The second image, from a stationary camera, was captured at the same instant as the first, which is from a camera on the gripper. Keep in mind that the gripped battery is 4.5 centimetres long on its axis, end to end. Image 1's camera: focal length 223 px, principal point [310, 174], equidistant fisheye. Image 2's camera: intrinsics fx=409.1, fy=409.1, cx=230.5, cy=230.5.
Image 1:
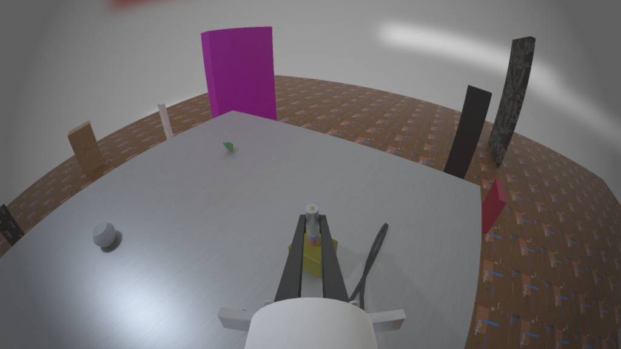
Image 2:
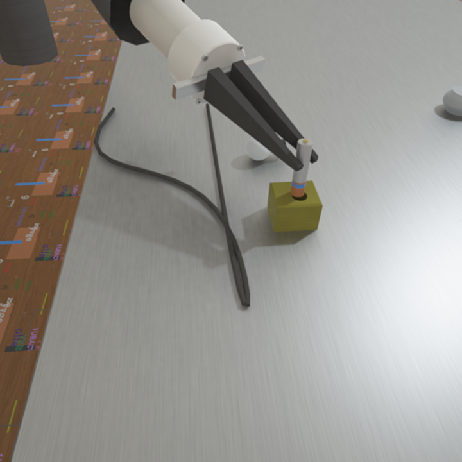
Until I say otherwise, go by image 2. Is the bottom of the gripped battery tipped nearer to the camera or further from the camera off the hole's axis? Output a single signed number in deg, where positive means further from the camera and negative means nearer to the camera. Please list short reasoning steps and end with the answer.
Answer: Bottom at [297, 193]
30 mm back along its center line: [302, 159]
If it were straight, that would be at [302, 160]
The difference has a component of 1.2 px further from the camera
At about 0.79 px/mm, that's 1.2 / 0.79 = 1.5 mm
Its top leans asin(1.5 / 30) = 3° that way, so its bottom points nearer to the camera
Final answer: -3
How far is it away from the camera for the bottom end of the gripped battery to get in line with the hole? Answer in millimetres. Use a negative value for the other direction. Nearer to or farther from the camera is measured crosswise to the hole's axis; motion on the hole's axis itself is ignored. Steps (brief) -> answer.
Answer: Image 2: bottom at [297, 193], hole at [299, 195]
Image 1: bottom at [313, 241], hole at [313, 239]
Let g be the gap along the axis, d the offset away from image 2's camera, and s the offset to the right in image 2
s ≈ -2.1 mm
In image 2 it looks 1.6 mm out along the axis: 0.78 g + 0.62 d = 1.6
In image 1 it looks -1.7 mm out along the axis: 0.62 g - 0.5 d + 0.61 s = -1.7
Solving: g = 0.7 mm, d = 1.7 mm
Final answer: -1.7
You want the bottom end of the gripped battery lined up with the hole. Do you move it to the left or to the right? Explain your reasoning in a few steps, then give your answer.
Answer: Bottom at [297, 193], hole at [299, 195]
Gap along the axis ≈ 0.7 mm
Pushed straight in, it lands at [297, 194]
Its miss has a component of 2.7 px to the left
Scale that way ≈ 1.32 px/mm
Offset = 2.7 / 1.32 = 2.0 mm
Final answer: Right
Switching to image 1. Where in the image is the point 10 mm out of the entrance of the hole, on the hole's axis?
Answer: [313, 232]
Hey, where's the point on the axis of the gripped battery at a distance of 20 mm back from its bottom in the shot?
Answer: [313, 227]
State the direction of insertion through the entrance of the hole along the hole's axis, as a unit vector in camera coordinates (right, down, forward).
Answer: [0.00, 0.82, 0.58]
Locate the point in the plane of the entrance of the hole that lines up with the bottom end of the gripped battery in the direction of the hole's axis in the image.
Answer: [313, 241]
